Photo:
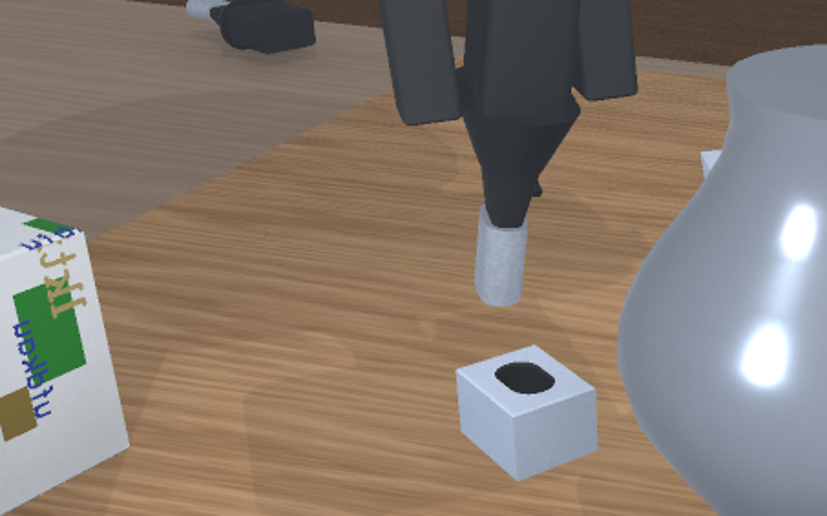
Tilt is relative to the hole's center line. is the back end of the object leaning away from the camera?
no
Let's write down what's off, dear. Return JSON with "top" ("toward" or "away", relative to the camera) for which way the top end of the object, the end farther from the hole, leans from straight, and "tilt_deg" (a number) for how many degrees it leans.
{"top": "toward", "tilt_deg": 4}
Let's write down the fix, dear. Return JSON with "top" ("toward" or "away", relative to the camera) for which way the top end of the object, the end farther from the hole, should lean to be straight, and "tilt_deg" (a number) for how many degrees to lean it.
{"top": "away", "tilt_deg": 4}
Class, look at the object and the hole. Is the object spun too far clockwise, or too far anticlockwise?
clockwise
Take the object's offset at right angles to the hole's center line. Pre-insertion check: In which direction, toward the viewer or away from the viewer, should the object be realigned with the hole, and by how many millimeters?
Away from the viewer, 1.9 mm
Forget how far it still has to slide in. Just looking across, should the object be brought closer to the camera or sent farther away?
farther away
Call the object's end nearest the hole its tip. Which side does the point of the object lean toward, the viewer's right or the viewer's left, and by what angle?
The viewer's left, 8°
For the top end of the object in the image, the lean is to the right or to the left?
right
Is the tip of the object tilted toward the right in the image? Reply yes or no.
no
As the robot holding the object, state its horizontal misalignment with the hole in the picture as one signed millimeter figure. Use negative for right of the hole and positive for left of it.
+3.7 mm
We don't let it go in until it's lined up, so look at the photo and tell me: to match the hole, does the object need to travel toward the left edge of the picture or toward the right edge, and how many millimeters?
Toward the right edge, 3.7 mm
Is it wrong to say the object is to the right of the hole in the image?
Yes
